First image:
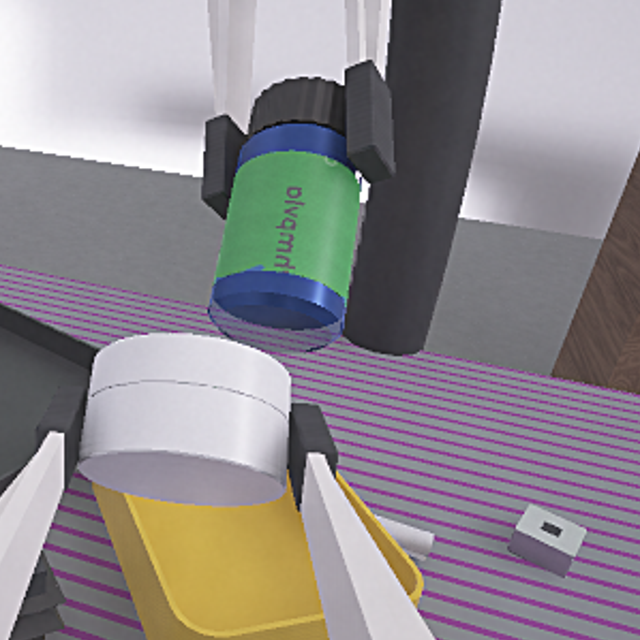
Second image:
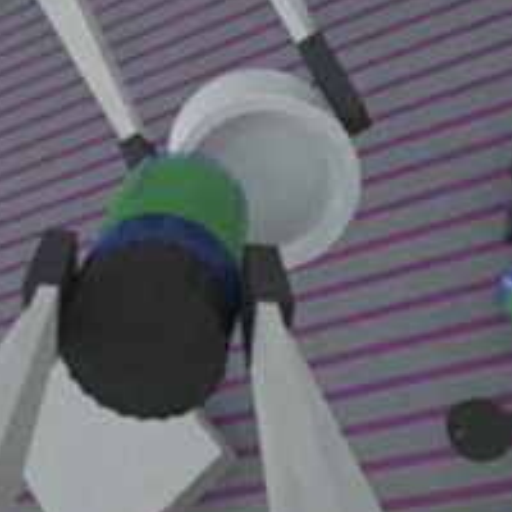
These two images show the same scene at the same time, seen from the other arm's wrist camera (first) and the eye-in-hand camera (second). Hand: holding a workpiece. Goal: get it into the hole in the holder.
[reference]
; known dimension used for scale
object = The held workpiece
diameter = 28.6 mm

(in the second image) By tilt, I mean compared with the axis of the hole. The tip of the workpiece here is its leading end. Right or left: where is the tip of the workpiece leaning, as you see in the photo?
right
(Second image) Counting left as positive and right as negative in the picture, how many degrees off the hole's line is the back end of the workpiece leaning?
6°
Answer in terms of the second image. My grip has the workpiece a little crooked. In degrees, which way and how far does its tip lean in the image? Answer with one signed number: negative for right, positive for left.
-6°
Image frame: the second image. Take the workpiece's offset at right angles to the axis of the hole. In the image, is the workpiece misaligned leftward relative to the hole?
Yes
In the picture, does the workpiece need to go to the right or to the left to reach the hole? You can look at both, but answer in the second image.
It needs to go to the right.
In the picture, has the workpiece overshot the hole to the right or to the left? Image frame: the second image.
It has overshot to the left.
